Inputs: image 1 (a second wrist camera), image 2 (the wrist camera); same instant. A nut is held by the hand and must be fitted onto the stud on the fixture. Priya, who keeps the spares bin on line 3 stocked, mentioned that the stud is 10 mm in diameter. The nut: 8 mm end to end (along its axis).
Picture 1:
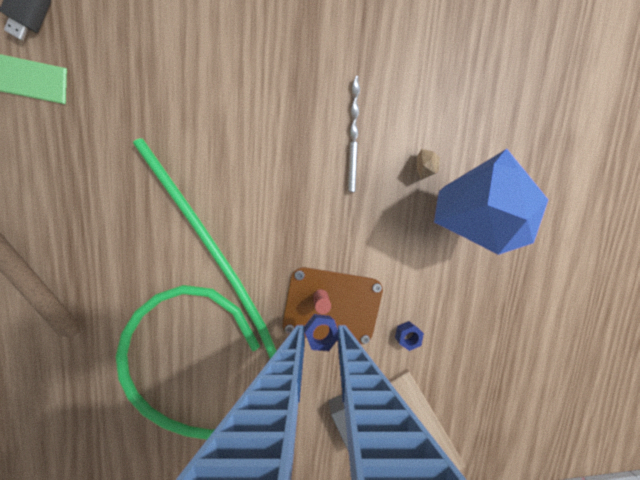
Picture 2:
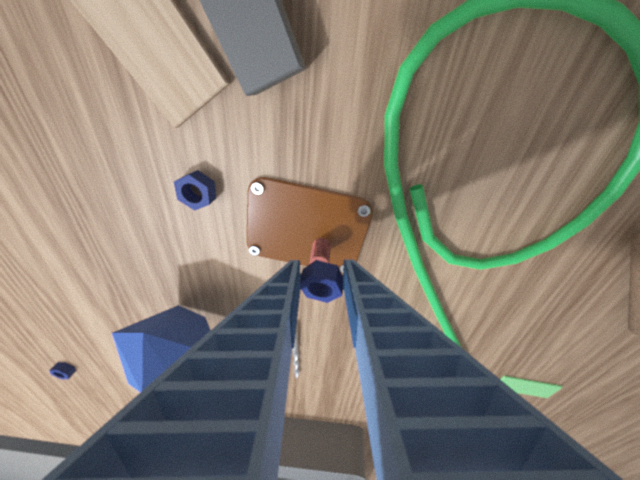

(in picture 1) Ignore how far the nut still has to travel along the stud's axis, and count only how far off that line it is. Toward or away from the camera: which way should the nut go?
Toward the camera
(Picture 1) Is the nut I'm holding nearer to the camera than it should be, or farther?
It's farther than it should be.
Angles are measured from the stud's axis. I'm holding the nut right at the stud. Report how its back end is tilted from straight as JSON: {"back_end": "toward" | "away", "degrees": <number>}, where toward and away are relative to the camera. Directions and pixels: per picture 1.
{"back_end": "toward", "degrees": 10}
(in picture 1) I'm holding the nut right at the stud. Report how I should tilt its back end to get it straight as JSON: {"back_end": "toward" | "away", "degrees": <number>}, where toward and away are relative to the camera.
{"back_end": "away", "degrees": 10}
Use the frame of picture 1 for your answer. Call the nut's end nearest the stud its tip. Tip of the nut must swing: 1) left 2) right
2
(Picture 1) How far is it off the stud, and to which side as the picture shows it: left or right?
4.6 mm to the left
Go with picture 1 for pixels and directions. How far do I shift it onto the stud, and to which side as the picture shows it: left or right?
4.6 mm to the right
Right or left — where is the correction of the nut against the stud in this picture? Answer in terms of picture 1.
Right
